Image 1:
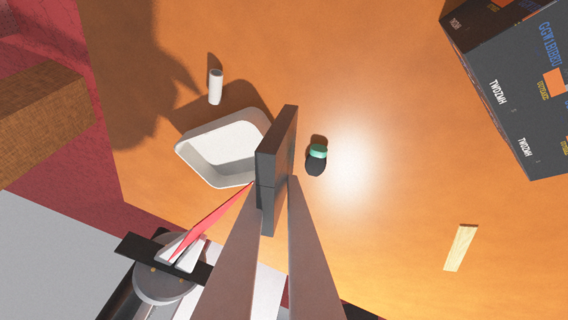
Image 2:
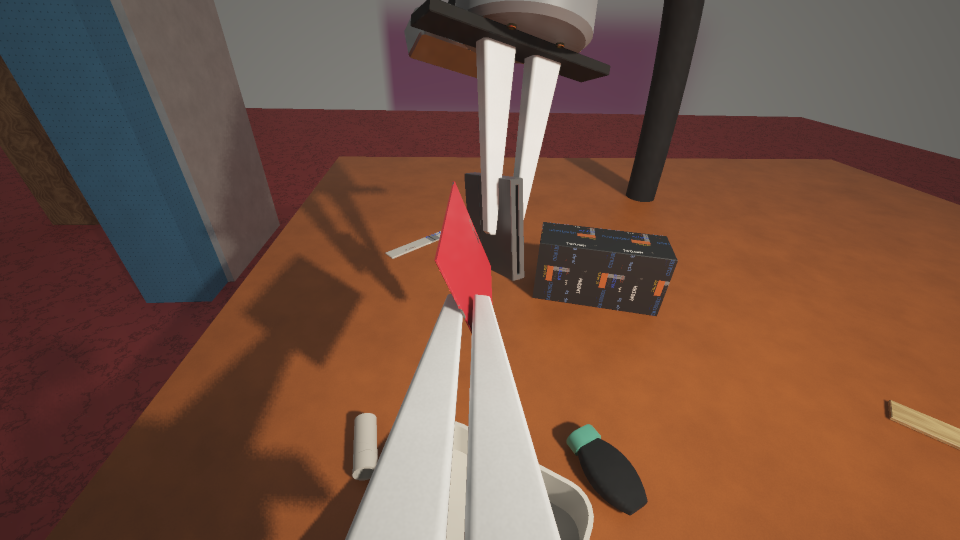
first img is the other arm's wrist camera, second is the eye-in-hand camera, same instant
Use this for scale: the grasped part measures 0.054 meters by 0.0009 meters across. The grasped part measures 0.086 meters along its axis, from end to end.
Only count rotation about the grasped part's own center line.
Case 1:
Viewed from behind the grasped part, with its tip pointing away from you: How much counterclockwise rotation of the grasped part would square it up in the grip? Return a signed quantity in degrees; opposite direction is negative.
-24.6

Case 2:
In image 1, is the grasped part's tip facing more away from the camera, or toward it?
toward

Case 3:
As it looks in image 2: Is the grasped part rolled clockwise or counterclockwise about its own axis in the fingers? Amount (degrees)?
24.6 degrees counterclockwise
